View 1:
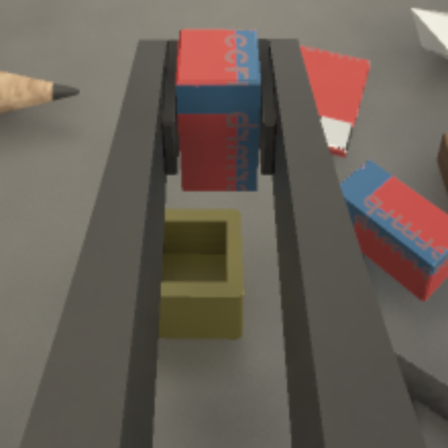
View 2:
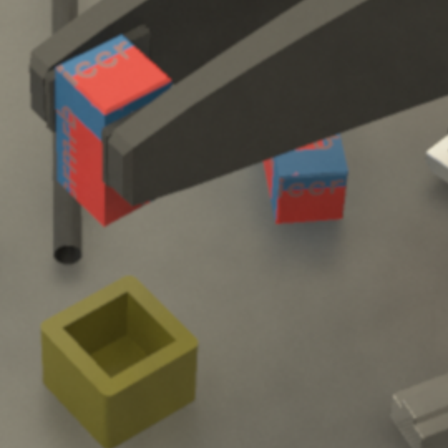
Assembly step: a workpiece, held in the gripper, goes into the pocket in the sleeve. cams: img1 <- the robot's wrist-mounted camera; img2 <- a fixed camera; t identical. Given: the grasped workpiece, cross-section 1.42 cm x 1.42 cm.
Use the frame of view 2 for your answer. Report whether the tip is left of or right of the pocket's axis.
left
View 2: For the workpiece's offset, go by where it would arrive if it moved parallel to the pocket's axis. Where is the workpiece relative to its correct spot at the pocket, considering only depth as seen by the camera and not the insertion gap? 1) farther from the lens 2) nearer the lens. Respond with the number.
1
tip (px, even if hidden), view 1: (219, 163)
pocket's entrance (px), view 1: (192, 250)
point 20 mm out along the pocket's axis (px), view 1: (190, 191)
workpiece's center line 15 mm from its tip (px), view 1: (218, 108)
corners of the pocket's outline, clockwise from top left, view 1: (160, 220), (226, 221), (227, 282), (156, 281)
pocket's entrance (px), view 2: (119, 334)
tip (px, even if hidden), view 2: (112, 189)
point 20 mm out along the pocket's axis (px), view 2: (119, 263)
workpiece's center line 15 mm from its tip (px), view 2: (112, 128)
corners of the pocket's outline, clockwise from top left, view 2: (62, 327), (127, 291), (176, 340), (110, 378)
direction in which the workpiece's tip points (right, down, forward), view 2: [-0.02, 0.63, 0.78]
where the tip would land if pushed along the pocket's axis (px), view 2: (112, 307)
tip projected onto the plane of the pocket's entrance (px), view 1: (220, 262)
